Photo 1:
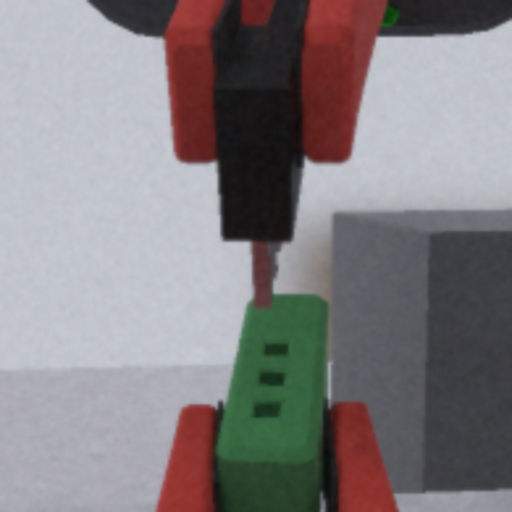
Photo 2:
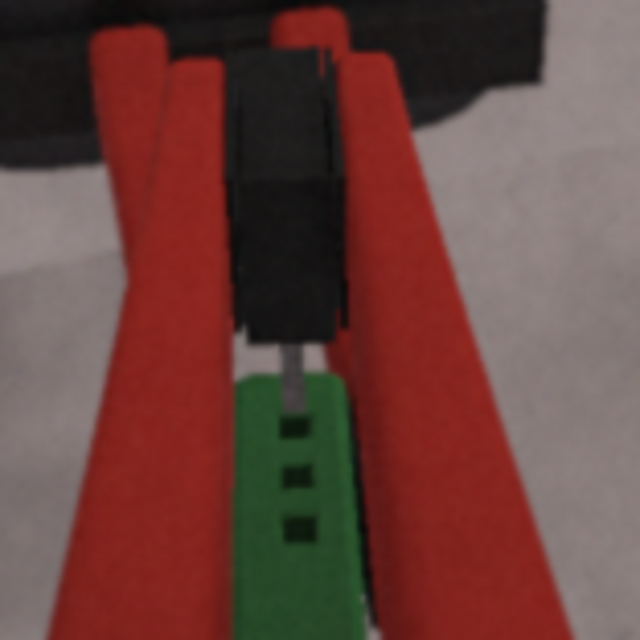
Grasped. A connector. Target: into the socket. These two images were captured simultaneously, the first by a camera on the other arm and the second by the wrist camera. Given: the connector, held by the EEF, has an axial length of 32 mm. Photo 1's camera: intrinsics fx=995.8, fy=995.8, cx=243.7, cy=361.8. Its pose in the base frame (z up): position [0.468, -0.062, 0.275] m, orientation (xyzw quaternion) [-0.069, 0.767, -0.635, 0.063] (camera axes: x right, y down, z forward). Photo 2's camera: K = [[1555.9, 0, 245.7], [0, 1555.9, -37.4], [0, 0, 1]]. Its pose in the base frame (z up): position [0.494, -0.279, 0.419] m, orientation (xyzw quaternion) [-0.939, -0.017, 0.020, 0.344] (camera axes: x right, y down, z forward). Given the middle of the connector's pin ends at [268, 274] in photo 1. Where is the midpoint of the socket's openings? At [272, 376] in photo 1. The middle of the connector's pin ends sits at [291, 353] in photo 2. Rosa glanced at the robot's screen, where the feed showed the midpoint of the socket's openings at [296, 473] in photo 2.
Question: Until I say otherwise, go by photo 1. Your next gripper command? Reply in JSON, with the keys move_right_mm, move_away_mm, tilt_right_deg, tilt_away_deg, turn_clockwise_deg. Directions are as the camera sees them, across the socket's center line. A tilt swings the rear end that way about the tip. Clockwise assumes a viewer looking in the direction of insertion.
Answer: {"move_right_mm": 0.0, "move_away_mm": 0.0, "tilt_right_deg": 0, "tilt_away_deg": 0, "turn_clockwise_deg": 0}
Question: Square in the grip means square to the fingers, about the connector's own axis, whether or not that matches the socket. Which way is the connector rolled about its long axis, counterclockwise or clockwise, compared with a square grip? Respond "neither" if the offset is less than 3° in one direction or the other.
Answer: neither
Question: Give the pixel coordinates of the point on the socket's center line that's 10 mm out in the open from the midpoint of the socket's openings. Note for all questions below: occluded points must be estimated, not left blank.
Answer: [270, 320]
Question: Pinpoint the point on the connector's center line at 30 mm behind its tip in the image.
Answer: [261, 65]
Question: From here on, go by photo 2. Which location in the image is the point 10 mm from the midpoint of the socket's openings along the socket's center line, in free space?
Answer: [293, 406]
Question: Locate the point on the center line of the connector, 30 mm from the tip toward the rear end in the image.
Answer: [281, 121]
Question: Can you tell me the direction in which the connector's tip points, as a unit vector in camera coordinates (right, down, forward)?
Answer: [0.05, 0.89, 0.44]
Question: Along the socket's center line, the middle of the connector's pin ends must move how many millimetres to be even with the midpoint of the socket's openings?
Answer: 18 mm
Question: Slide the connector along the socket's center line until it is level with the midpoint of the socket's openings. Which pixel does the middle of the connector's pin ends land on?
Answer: [296, 473]
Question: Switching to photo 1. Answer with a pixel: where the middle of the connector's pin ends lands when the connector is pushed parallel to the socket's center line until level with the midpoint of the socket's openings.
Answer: [272, 376]
